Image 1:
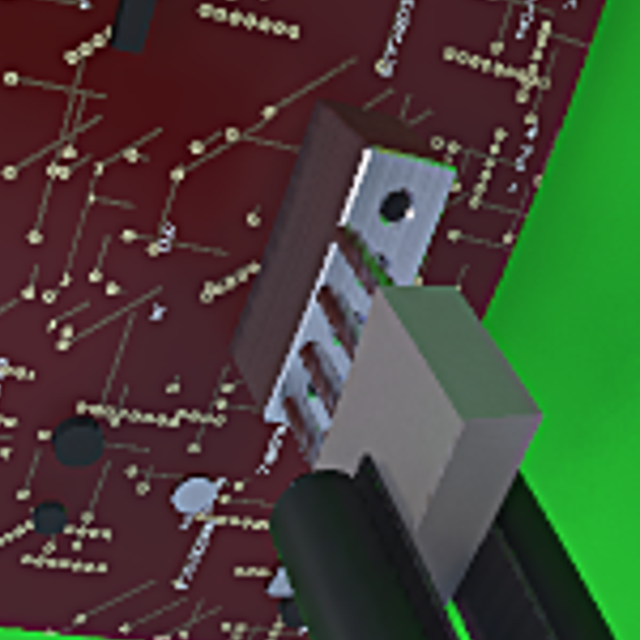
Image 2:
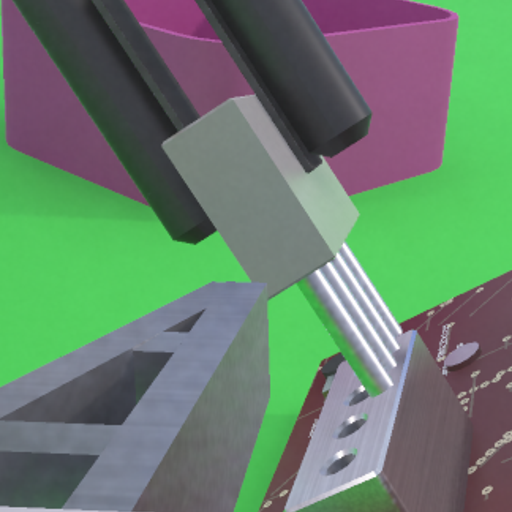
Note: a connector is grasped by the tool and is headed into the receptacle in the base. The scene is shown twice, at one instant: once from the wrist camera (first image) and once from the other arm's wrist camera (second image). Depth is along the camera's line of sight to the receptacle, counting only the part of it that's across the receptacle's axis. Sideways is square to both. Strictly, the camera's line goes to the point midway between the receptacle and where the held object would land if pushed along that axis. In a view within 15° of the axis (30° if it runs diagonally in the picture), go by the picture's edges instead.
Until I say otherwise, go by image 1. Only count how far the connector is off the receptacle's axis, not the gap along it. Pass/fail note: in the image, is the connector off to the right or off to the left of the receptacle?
Off to the left

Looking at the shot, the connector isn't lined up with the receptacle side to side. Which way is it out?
Left

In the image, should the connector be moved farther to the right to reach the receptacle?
Yes

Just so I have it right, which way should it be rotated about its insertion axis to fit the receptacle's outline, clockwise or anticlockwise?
Clockwise

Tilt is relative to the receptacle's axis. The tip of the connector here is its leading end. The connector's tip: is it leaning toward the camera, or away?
toward

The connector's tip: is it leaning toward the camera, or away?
toward

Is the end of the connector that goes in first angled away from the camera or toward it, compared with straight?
toward
